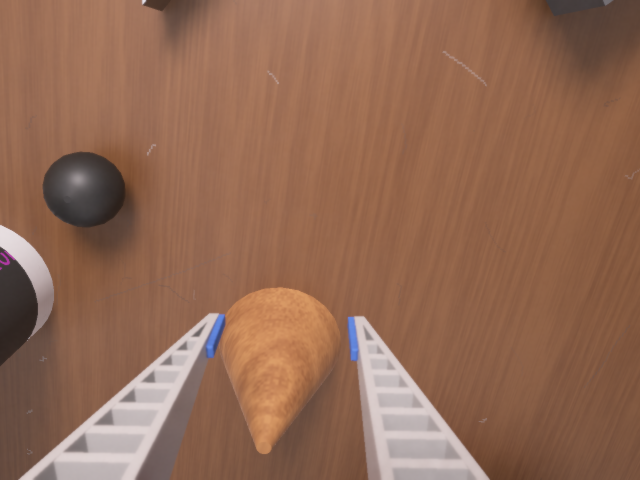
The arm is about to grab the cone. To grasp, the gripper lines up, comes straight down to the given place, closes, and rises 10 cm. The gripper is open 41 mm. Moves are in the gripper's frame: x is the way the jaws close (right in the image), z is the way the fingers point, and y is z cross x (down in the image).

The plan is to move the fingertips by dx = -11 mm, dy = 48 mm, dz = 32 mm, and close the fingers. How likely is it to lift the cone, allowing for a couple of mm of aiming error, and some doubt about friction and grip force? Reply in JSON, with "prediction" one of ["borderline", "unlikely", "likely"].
{"prediction": "borderline"}
